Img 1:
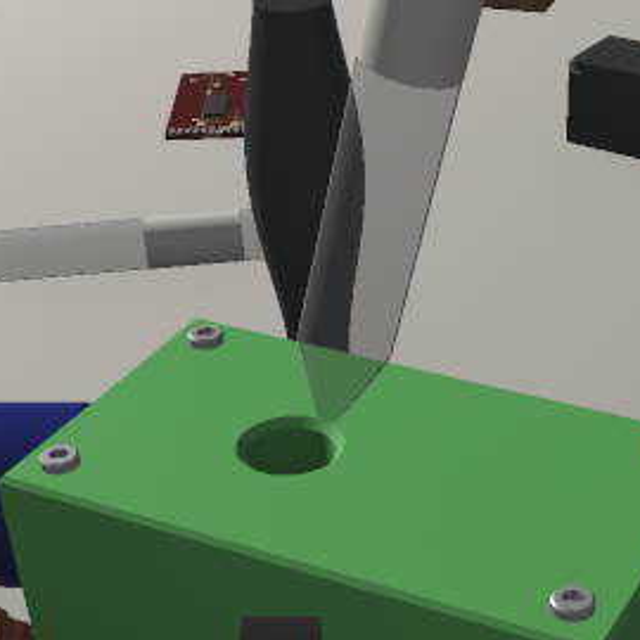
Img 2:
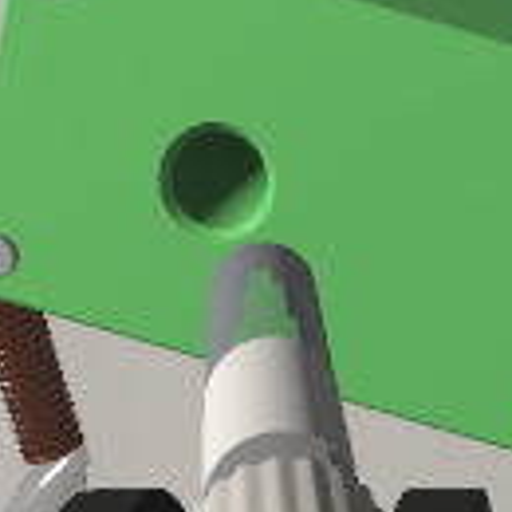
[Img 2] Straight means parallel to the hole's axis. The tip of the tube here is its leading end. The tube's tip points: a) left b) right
a
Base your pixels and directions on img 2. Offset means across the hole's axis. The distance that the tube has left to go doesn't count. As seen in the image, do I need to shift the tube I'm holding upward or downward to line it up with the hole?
upward
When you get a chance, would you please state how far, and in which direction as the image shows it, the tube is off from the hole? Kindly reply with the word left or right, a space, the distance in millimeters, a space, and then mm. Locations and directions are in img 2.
right 6.5 mm
